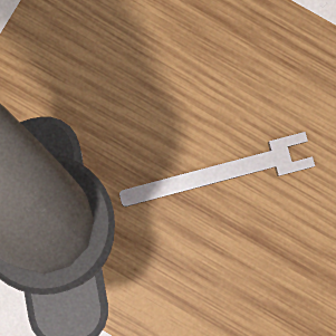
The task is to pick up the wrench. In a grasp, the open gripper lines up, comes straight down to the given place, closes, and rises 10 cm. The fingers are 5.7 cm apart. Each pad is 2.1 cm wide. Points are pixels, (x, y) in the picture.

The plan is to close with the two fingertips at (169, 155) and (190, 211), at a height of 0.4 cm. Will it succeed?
Yes
